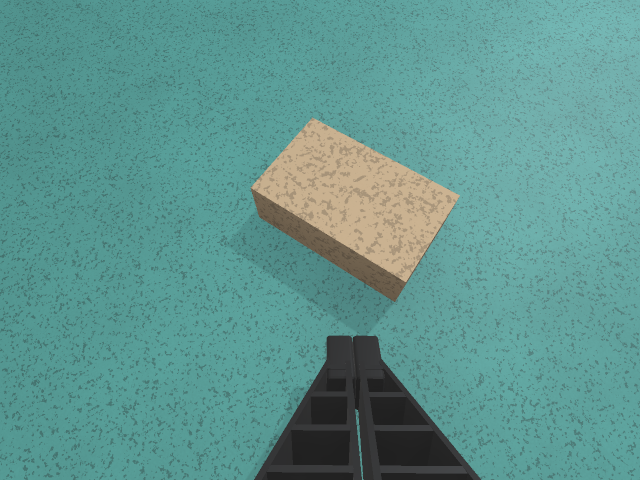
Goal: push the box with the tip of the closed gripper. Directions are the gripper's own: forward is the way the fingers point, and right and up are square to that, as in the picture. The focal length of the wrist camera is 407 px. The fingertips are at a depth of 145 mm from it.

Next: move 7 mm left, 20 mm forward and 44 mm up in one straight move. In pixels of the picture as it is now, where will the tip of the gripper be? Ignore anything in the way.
[332, 216]

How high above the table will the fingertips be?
42 mm

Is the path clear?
Yes.

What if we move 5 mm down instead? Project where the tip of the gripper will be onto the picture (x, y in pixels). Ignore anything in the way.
[351, 361]

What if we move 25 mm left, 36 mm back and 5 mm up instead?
[267, 428]

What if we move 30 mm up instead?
[354, 280]
